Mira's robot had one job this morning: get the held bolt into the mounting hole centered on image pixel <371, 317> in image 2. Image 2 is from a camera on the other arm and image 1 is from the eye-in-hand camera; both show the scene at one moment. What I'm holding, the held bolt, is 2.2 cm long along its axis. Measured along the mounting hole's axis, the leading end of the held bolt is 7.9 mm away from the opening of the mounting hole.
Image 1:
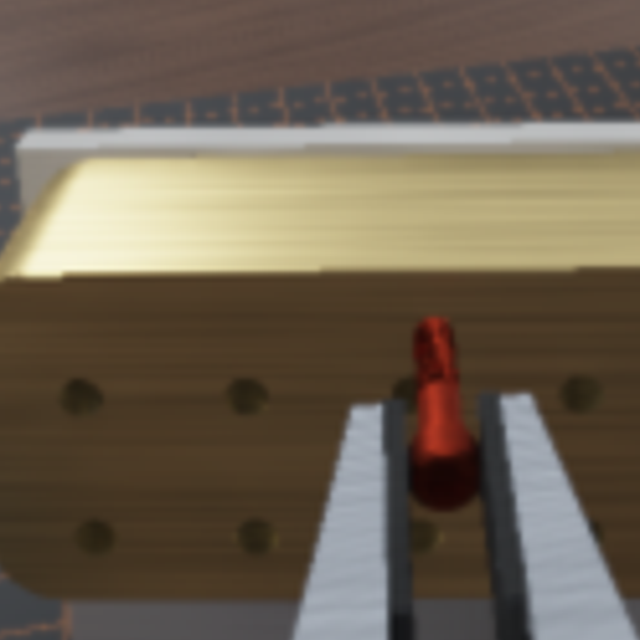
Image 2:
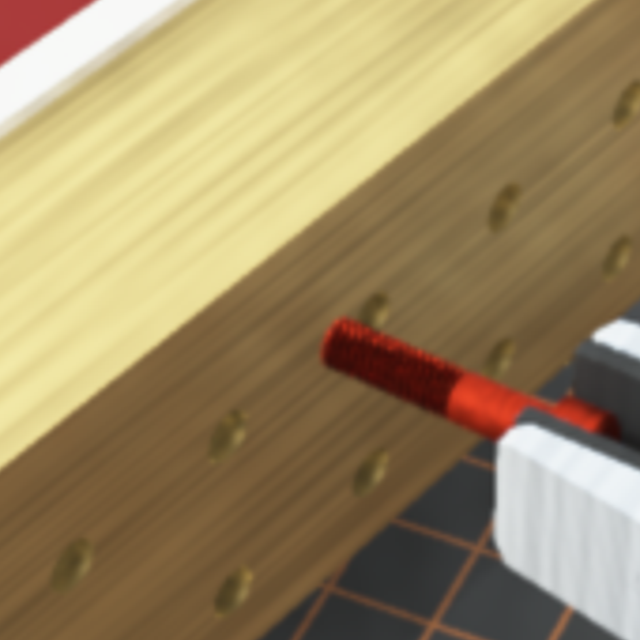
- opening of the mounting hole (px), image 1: [581, 394]
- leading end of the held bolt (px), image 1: [433, 334]
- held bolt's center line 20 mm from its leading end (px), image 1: [444, 470]
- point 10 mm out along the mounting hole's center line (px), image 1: [584, 458]
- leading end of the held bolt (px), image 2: [334, 341]
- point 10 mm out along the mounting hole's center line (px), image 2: [474, 374]
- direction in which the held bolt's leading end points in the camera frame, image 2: [-0.80, -0.35, 0.48]
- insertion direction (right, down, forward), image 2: [-0.74, -0.41, 0.54]
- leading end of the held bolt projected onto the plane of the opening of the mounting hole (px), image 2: [250, 294]
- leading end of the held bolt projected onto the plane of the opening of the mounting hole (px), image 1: [438, 288]
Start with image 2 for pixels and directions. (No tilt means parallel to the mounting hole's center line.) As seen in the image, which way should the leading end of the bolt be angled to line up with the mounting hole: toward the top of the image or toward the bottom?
top
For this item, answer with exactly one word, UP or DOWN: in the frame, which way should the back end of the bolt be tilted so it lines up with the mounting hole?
DOWN
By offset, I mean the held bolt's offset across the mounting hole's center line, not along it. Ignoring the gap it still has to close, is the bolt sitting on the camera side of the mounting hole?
Yes
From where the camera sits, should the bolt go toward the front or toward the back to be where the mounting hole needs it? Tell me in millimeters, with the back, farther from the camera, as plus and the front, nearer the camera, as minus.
+18.5 mm
